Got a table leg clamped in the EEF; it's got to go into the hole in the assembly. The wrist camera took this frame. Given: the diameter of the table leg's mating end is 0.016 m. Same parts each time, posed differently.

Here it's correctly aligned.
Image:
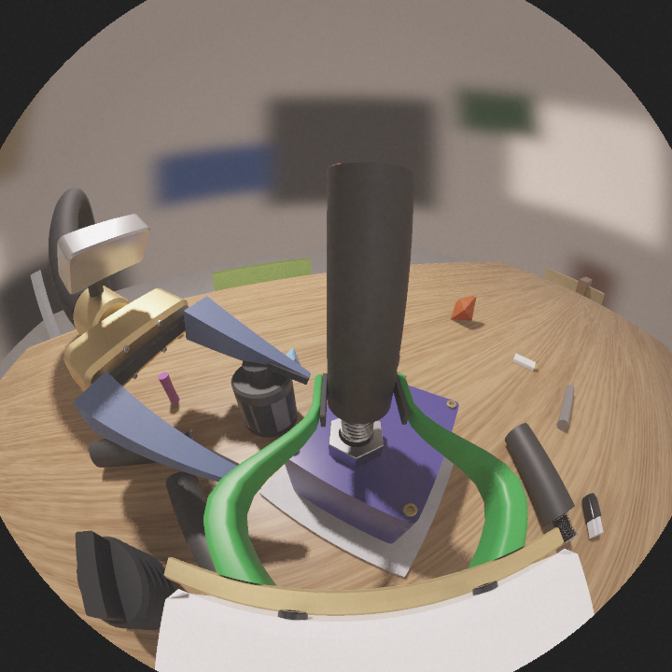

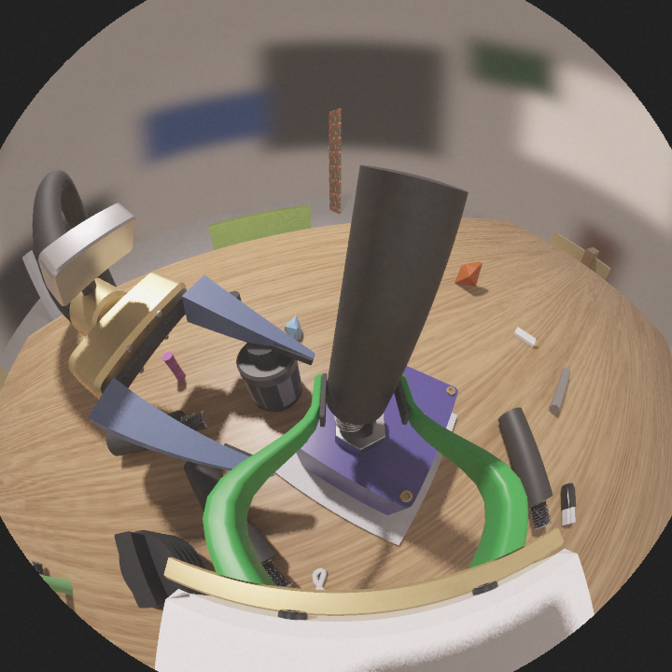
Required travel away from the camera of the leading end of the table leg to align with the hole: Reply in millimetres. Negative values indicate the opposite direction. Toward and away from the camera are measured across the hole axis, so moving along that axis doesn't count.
1.3
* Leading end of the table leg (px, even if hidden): [349, 419]

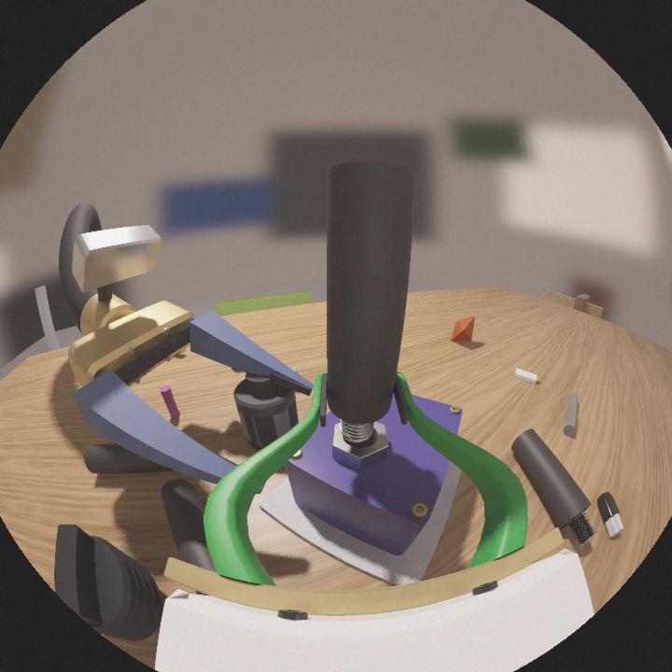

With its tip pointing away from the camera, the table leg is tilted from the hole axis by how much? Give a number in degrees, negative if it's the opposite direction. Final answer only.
8

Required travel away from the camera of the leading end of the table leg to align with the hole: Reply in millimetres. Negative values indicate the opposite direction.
-1.6
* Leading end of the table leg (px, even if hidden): [356, 430]

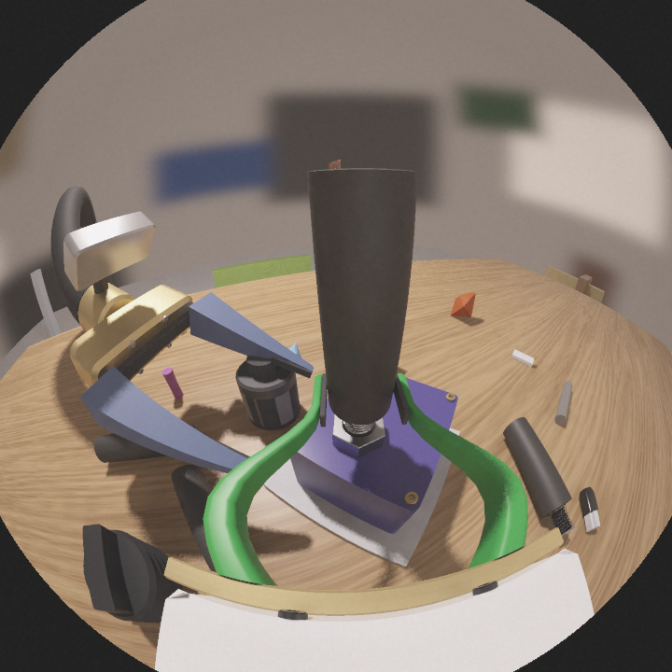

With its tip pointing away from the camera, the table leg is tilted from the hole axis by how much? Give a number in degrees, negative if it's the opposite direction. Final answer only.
11

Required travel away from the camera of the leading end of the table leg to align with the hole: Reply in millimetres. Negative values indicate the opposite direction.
0.0
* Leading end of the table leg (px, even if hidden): [358, 421]

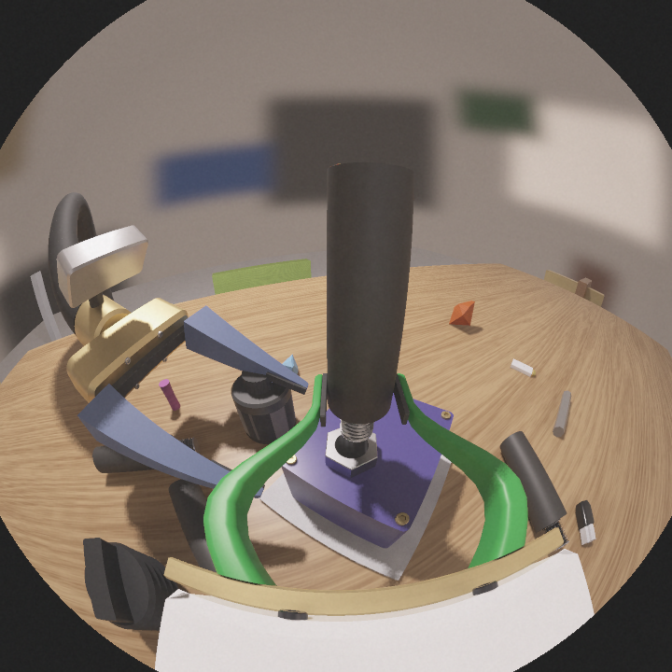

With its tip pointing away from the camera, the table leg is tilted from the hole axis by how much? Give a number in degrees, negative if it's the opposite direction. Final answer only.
0

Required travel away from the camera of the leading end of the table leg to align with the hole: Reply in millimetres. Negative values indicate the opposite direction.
-1.8
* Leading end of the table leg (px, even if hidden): [356, 430]

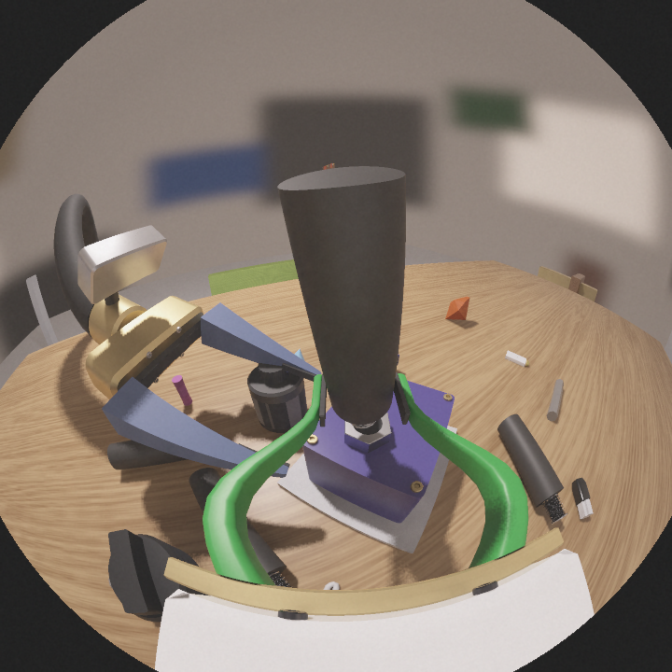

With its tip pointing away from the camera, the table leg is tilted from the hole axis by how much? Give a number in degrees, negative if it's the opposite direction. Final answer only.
18

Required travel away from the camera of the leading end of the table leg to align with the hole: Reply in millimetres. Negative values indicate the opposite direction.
6.6
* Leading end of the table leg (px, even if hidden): [362, 415]
